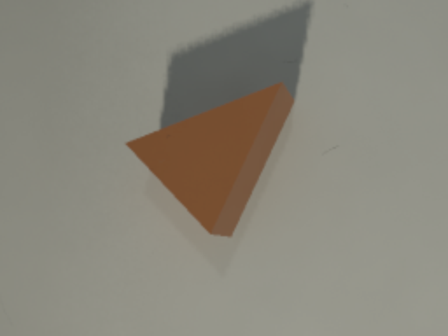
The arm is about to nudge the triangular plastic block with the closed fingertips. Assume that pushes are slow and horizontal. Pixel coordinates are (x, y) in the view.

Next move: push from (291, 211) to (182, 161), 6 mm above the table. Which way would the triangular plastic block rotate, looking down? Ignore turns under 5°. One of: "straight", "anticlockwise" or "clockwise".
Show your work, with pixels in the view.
In the view, it goes mostly left.
The center of mass is at (217, 158). Projected to the push's height, it's at (222, 162).
The push's line passes below the center of mass.
Pushing left, below the center of mass, turns it clockwise.
Answer: clockwise
